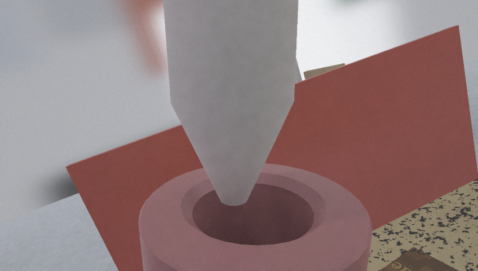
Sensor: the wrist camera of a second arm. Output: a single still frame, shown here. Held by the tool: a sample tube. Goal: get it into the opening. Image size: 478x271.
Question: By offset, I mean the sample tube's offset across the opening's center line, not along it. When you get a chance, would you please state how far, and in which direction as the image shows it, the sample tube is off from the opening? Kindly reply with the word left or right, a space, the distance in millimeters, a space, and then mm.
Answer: left 4 mm
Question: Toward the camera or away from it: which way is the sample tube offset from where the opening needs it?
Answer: Toward
